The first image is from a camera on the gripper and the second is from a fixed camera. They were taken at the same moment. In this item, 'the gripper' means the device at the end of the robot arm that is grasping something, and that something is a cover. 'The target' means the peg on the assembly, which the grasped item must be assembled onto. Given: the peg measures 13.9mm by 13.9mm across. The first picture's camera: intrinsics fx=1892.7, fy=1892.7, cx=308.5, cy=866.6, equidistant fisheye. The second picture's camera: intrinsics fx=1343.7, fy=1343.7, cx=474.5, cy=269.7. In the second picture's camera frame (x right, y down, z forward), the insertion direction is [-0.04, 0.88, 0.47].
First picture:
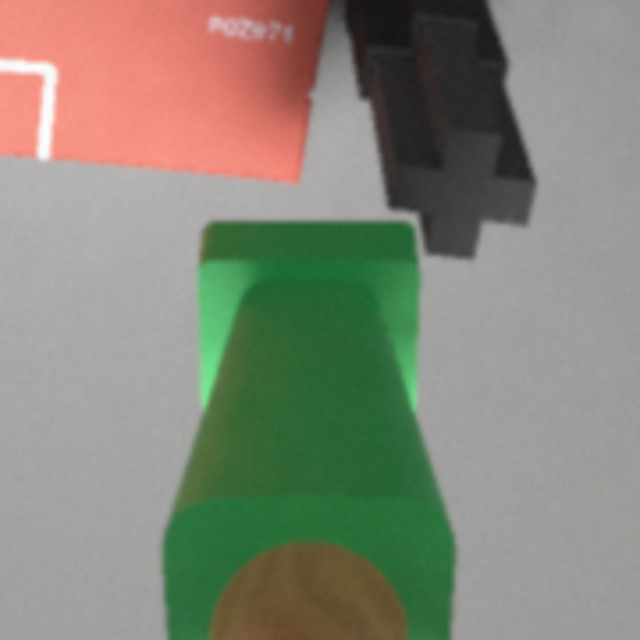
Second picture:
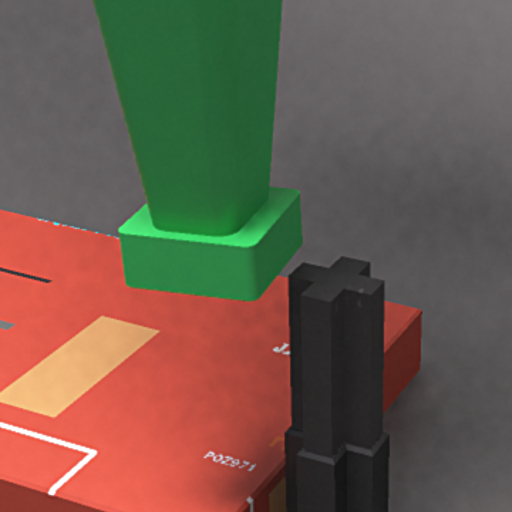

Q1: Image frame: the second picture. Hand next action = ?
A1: Turn the cover 8° clockwise, as seen from its tail end. Move the cover 17.5 mm right and 3.9 mm away from the camera. Then push it straight on.

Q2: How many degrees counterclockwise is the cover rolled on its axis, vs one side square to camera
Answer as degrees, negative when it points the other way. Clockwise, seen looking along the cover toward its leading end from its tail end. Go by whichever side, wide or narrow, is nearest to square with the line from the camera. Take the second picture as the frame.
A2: -25
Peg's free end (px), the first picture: (462, 196)
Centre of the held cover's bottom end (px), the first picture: (309, 310)
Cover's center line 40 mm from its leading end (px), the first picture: (309, 556)
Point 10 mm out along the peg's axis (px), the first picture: (474, 244)
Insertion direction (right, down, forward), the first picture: [-0.04, -0.73, 0.68]
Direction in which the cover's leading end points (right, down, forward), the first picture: [0.00, -0.72, 0.69]
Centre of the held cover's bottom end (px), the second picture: (216, 264)
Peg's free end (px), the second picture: (336, 278)
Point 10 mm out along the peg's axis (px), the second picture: (336, 218)
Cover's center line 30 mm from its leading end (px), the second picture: (199, 66)
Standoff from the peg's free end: 5.0 mm
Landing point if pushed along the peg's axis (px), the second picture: (218, 294)
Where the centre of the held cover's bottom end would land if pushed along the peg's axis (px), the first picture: (306, 285)

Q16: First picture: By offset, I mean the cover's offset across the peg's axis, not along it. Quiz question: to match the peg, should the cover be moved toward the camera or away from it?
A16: Toward it

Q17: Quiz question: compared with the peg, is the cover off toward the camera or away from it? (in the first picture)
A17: Away from it
